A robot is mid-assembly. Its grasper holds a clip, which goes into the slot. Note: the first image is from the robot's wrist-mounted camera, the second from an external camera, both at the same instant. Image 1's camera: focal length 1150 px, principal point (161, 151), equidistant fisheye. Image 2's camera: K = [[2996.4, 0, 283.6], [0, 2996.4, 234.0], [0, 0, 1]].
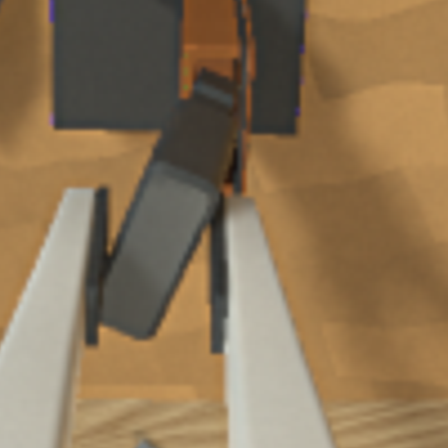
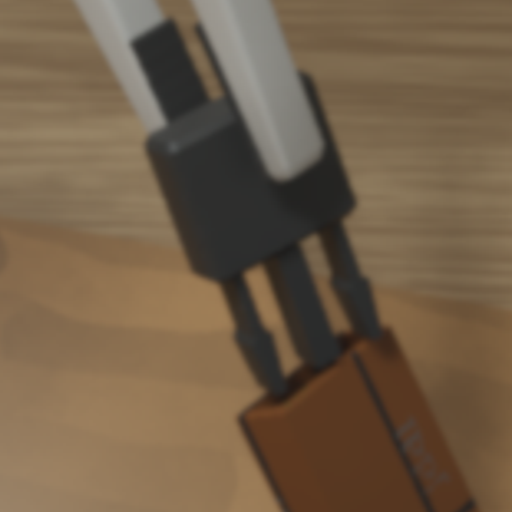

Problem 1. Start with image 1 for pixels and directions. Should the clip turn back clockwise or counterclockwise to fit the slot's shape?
counterclockwise
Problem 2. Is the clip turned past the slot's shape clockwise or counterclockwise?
clockwise
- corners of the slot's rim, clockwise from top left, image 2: (248, 409), (341, 333), (375, 329), (282, 406)
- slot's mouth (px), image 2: (312, 369)
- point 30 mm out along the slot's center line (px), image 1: (220, 222)
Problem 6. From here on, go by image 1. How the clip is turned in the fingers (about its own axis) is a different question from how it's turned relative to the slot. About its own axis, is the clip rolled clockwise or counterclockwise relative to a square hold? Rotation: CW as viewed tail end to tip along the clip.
clockwise
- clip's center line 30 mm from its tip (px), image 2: (248, 167)
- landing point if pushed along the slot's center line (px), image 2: (324, 367)
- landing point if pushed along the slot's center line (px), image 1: (198, 123)
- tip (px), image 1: (198, 126)
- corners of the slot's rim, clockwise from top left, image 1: (193, 57), (242, 58), (235, 186), (189, 185)
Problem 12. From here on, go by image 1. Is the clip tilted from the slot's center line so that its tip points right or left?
right
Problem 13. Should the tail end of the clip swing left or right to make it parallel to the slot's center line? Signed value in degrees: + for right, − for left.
9
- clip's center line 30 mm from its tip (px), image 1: (163, 222)
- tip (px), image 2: (320, 359)
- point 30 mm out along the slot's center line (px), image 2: (219, 178)
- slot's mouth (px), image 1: (215, 123)
